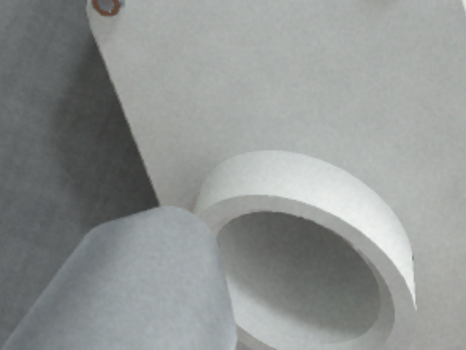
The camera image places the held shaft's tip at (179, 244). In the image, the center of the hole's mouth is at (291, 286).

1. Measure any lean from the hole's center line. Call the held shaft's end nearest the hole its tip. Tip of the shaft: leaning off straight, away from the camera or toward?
Away
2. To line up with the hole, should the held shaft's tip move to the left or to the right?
right
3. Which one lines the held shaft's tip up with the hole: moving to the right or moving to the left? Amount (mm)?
right, 14.5 mm
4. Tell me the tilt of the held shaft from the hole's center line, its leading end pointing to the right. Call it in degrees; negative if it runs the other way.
+5
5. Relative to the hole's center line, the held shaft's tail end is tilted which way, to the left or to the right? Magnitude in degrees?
left, 5 degrees
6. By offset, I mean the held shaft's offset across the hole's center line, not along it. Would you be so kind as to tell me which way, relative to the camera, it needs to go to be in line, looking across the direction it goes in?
Away from the camera
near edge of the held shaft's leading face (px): (186, 210)
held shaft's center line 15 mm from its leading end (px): (139, 320)
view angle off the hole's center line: 46 degrees
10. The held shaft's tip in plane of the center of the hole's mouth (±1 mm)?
no
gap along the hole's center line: 10.4 mm
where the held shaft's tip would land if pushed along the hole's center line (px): (196, 191)
